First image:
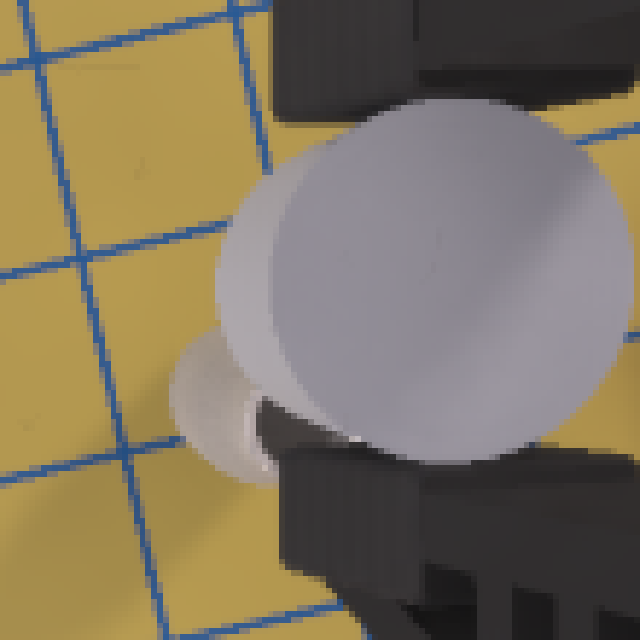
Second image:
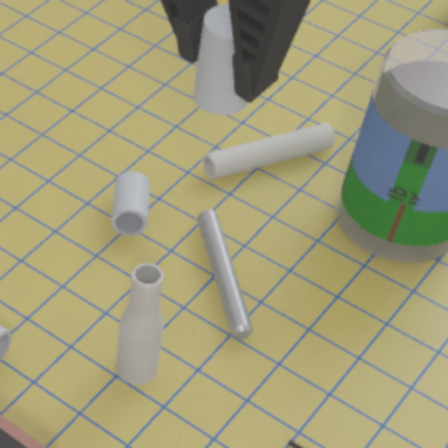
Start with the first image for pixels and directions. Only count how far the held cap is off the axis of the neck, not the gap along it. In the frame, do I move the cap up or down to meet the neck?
down
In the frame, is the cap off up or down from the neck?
up
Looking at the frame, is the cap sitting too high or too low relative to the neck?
Too high
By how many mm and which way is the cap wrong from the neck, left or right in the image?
9.1 mm left
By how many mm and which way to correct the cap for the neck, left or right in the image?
9.1 mm right
